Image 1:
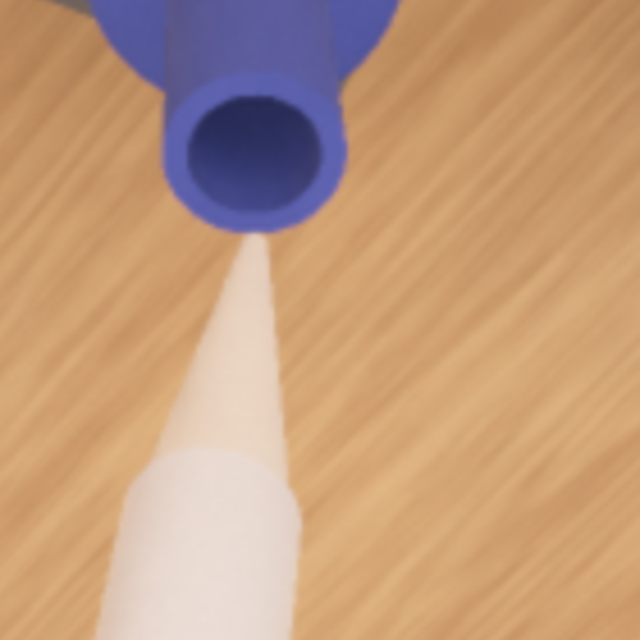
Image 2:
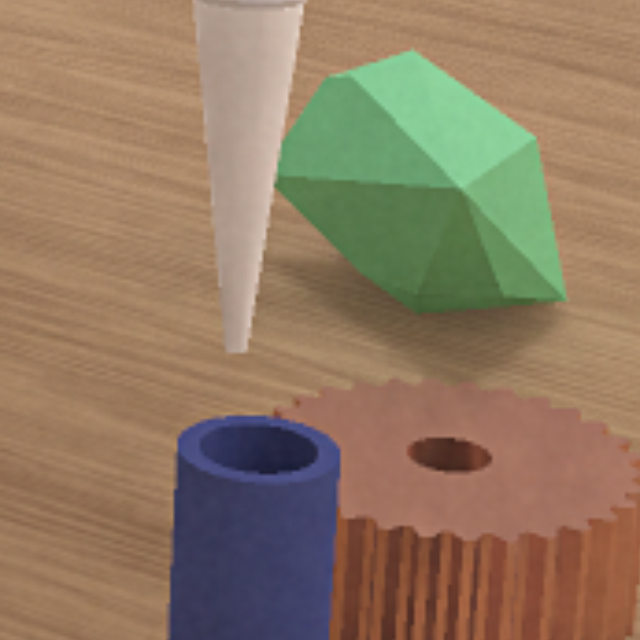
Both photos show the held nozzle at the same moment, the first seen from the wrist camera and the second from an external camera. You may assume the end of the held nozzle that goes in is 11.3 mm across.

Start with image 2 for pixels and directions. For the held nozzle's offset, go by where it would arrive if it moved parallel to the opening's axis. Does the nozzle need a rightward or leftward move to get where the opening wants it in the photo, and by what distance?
Rightward, 2.9 mm
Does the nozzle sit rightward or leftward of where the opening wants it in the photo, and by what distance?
Leftward, 2.9 mm
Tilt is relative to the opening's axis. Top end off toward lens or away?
away
